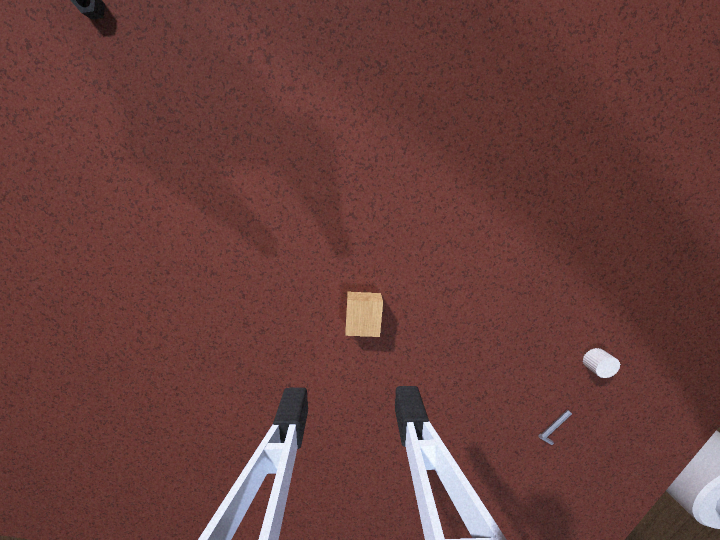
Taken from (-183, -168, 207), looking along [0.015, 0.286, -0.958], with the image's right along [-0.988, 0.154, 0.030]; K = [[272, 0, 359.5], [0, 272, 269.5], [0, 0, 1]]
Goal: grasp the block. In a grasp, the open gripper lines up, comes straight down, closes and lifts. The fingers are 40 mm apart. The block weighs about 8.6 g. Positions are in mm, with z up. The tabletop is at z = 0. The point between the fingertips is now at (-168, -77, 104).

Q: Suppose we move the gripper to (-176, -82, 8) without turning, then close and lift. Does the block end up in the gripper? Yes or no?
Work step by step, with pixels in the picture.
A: Open fingertips: (335, 301) and (386, 301)
Their height above the table: 8 mm
Way in: clear.
The fingers overlap it by 10 mm from their tips.
Width at the pads: 26 mm
Once gripped, the pads press on it head-on.
Weight: about 8.6 g
Center of mass: (363, 313), 12 mm horizontally from the middle of where it's gripped
The pads can hold that.
Answer: Yes

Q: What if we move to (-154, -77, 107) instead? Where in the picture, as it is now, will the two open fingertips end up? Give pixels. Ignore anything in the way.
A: (277, 408) and (366, 406)

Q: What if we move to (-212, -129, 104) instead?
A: (388, 276) and (487, 276)

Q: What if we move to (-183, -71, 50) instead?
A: (346, 341) and (407, 341)

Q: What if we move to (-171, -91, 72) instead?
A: (316, 334) and (388, 333)

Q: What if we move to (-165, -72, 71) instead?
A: (313, 364) and (382, 363)

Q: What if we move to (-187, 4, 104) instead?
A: (373, 515) and (446, 513)

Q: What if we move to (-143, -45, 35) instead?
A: (298, 370) and (353, 369)

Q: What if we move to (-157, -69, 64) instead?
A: (302, 363) and (368, 362)
